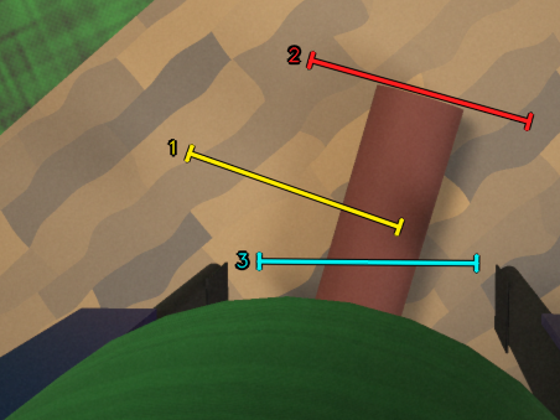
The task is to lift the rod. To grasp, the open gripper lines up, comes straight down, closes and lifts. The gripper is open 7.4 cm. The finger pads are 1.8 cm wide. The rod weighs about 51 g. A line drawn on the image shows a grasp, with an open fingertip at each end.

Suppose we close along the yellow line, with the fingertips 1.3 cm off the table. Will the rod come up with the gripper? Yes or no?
No
